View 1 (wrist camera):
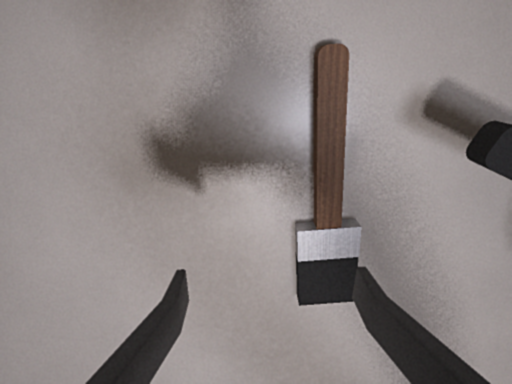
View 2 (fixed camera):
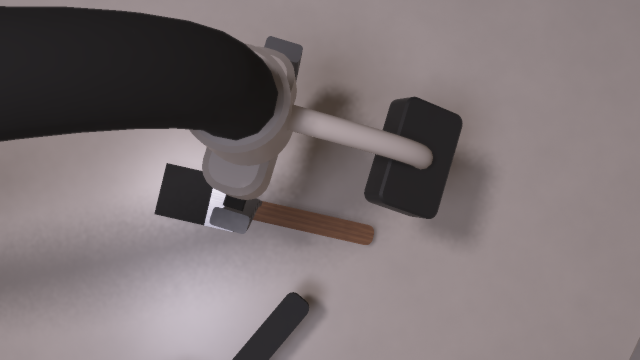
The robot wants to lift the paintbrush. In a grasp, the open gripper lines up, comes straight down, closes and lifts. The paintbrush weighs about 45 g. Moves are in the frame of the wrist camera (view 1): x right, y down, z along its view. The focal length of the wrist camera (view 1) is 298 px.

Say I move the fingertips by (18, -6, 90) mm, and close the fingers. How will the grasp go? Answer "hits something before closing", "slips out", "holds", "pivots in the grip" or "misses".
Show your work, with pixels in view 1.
Open fingertips: (238, 241) and (339, 240)
Their height above the table: 3 mm
Way in: a finger hits the paintbrush at (342, 257).
Answer: hits something before closing

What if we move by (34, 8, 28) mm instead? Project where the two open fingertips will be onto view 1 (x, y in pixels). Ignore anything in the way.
(260, 283) and (398, 281)

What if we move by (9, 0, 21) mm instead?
(213, 273) and (358, 271)

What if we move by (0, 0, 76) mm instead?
(211, 252) and (319, 251)

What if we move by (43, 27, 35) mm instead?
(275, 314) and (408, 311)

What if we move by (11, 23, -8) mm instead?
(209, 343) and (385, 339)

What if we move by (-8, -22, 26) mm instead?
(184, 230) and (325, 228)

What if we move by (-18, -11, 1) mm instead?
(150, 262) and (316, 259)
